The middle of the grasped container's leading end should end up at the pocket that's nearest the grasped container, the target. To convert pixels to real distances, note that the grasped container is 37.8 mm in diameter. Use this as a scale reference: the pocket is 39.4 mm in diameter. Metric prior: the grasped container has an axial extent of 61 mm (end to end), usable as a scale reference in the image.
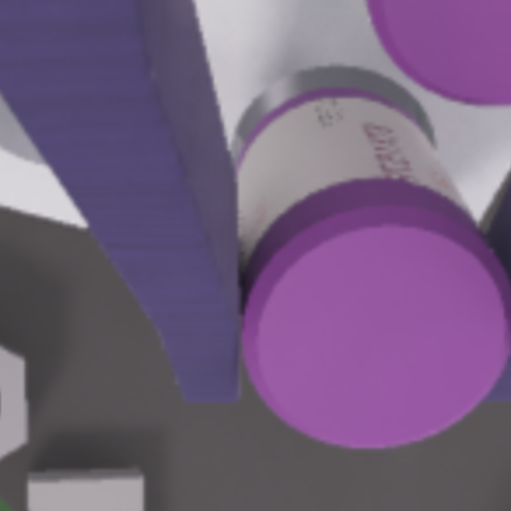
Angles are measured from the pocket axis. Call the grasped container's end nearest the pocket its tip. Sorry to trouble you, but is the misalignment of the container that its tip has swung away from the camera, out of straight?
Yes

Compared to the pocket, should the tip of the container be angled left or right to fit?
Right.

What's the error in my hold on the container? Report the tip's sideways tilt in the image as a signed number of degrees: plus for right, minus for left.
-3°

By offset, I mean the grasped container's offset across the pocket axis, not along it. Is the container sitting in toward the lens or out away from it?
out

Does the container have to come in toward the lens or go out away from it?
in

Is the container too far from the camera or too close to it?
Too far from the camera, by 2.0 mm.
